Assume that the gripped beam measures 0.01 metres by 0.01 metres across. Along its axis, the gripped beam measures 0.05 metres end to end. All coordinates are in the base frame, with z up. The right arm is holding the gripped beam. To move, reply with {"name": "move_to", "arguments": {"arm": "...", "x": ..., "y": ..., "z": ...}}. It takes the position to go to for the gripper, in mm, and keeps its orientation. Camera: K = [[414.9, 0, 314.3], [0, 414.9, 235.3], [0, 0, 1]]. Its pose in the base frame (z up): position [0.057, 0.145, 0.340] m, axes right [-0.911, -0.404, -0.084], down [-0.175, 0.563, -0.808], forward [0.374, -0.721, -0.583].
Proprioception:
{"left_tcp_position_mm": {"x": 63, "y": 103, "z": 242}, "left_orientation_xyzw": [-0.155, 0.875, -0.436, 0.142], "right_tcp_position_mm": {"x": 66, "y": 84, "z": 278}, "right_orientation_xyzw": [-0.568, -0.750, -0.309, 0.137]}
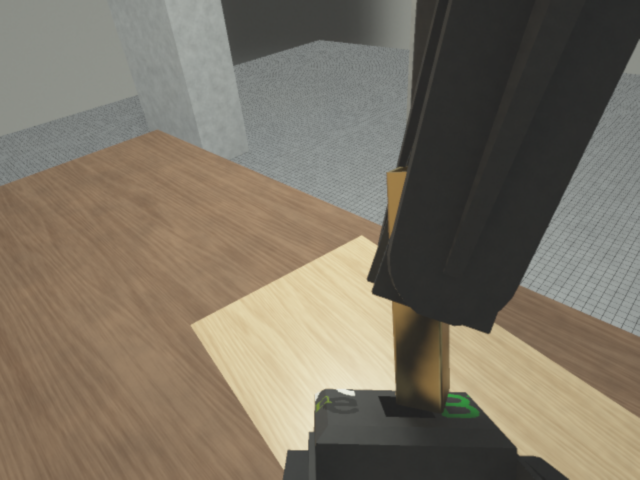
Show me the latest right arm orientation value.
[-0.568, -0.750, -0.309, 0.137]

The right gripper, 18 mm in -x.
{"name": "move_to", "arguments": {"arm": "right", "x": 48, "y": 84, "z": 278}}

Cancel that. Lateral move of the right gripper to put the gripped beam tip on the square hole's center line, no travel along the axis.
{"name": "move_to", "arguments": {"arm": "right", "x": 70, "y": 86, "z": 278}}
